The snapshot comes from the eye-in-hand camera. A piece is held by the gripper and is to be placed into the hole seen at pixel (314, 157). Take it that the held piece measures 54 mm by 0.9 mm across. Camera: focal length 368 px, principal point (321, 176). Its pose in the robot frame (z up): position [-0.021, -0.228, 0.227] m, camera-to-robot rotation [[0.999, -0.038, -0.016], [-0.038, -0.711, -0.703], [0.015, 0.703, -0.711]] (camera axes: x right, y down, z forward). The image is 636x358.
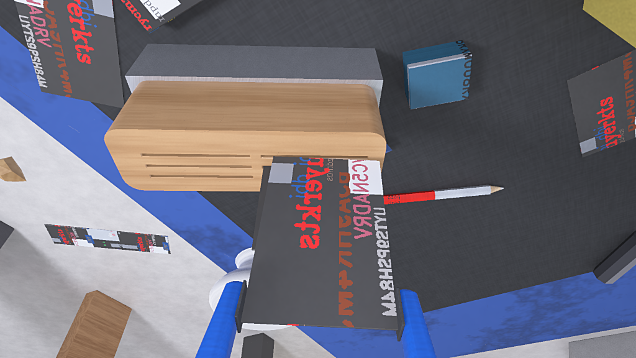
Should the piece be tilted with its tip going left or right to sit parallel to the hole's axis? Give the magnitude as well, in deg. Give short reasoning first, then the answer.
Tip at (326, 158)
50 mm back along its center line: (322, 239)
If it were straight, that would be at (329, 240)
The difference has a component of 6.3 px left
At about 2.42 px/mm, that's 6.3 / 2.42 = 2.6 mm
Its tail end leans asin(2.6 / 50) = 3° that way, so its tip points right
Final answer: left, 3 degrees
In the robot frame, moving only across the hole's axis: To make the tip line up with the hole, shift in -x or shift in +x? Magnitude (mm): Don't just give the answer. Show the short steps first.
Move right ≈ -5.9 mm, along [1.00, -0.03, 0.00]
Move away from the camera ≈ 0.9 mm, along [-0.03, -1.00, 0.00]
x: -5.9 × 1.0 + 0.9 × -0.03 = -5.9 mm
Final answer: -x, 5.9 mm
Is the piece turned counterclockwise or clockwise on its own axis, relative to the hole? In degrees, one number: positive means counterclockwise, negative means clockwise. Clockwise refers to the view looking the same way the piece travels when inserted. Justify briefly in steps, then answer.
Across its tip, its midline runs from (276, 156) to (376, 161)
Matched to the hole, that would run from (276, 156) to (376, 161)
So it's rolled about 0°
Final answer: 0
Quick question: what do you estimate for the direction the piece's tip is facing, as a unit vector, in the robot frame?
[0.05, 0.00, -1.00]
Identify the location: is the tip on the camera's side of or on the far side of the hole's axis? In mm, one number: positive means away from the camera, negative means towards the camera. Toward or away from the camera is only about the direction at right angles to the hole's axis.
-0.9
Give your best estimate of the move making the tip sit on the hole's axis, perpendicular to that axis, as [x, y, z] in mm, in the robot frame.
[-5.9, -0.8, 0.0]
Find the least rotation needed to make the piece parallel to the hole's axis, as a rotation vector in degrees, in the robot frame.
[0, 3, 0]
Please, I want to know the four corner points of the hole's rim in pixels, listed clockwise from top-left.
(262, 155), (366, 156), (366, 159), (262, 157)
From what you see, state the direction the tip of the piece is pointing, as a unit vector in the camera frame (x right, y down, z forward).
[0.04, -0.70, 0.71]
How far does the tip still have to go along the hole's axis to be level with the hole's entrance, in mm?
2.4 mm
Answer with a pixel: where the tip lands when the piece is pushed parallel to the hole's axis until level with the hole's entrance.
(326, 155)
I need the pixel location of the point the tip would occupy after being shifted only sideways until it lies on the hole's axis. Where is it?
(314, 160)
